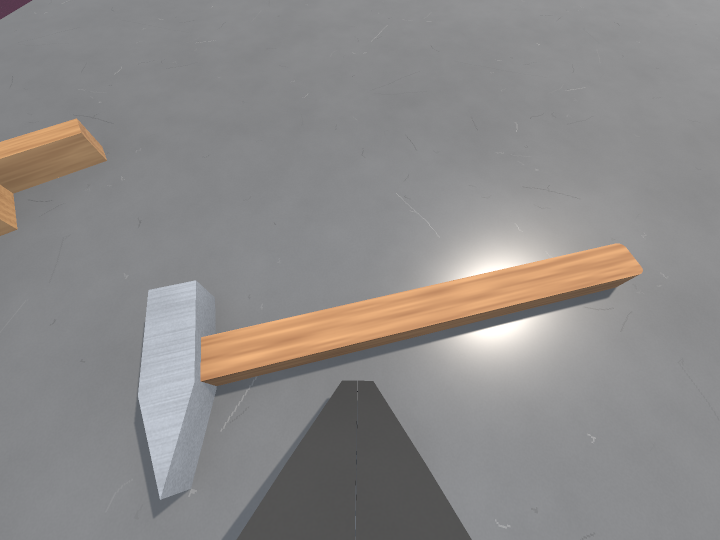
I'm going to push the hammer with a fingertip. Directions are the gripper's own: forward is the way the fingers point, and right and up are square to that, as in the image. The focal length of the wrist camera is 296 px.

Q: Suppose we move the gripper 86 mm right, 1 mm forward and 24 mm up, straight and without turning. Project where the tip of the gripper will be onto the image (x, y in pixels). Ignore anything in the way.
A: (574, 346)

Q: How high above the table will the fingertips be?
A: 22 mm

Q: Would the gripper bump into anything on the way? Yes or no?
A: No

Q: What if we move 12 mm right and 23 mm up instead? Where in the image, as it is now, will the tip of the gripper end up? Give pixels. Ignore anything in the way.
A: (387, 345)
